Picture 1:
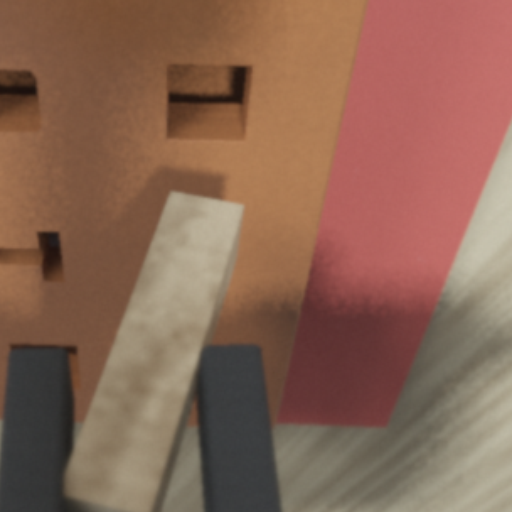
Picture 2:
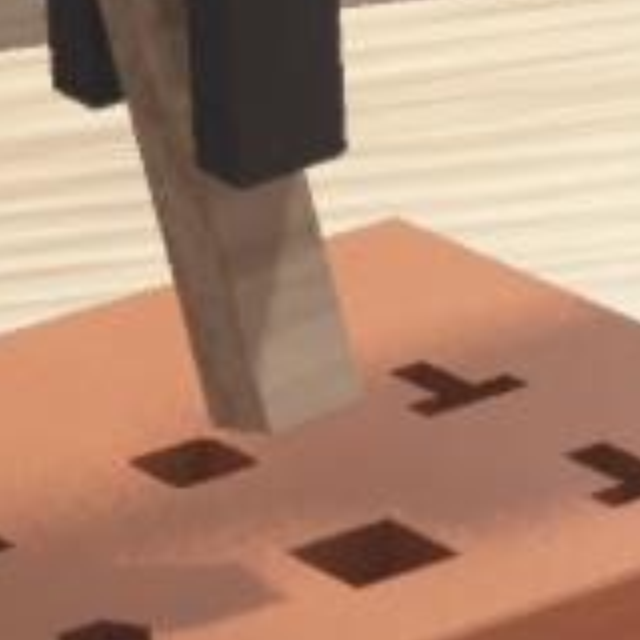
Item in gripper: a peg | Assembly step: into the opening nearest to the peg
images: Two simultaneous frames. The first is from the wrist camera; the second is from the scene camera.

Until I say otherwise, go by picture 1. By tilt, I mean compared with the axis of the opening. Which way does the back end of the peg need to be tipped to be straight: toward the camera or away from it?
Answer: The back end needs to be tipped toward the camera.
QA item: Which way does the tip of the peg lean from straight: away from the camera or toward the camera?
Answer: The tip leans 4° toward the camera.
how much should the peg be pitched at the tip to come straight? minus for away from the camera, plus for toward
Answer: -4°
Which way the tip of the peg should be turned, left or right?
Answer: It should be turned to the left.
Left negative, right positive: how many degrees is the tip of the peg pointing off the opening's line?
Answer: 13°
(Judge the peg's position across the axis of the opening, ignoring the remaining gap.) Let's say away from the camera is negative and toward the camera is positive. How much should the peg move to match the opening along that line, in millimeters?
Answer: +6 mm
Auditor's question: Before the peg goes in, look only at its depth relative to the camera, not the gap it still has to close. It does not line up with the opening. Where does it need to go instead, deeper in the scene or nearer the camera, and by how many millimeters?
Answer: Nearer the camera, 6 mm
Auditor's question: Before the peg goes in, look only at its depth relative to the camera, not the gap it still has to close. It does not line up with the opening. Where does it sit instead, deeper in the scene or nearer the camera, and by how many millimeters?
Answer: Deeper in the scene, 6 mm
